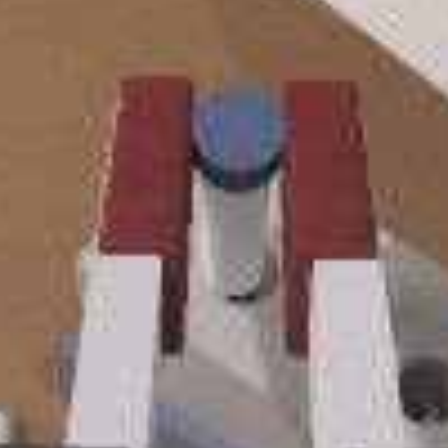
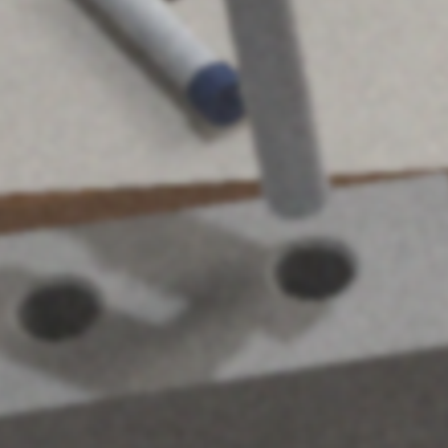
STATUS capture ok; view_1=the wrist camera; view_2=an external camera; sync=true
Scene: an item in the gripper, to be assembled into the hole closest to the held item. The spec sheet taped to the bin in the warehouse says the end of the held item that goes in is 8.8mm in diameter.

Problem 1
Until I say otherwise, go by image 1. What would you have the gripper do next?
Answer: Swing the item's rear end 8° farther from the camera, pivoting on its tip. Shift the item 1.9 mm right and 4.1 mm farther from the camera. Then slide it straight in.

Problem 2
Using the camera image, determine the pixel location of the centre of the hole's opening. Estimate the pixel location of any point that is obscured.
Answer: (245, 268)

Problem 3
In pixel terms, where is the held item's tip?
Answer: (232, 270)

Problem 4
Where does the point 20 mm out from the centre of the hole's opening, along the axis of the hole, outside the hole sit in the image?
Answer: (248, 210)

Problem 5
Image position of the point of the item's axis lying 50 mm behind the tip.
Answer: (238, 149)

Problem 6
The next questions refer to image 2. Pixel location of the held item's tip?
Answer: (298, 202)

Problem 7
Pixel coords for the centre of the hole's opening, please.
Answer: (313, 268)

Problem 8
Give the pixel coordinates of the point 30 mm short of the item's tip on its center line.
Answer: (261, 14)

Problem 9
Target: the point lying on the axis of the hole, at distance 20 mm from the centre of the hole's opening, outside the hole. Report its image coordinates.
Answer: (304, 157)

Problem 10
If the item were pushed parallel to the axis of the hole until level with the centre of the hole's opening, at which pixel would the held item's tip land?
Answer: (302, 246)

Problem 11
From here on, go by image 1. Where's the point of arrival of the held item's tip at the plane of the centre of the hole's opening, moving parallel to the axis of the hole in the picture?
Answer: (231, 292)

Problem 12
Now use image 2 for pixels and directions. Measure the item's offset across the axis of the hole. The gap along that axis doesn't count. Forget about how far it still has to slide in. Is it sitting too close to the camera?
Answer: No

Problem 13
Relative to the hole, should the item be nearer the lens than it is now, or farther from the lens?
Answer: Nearer
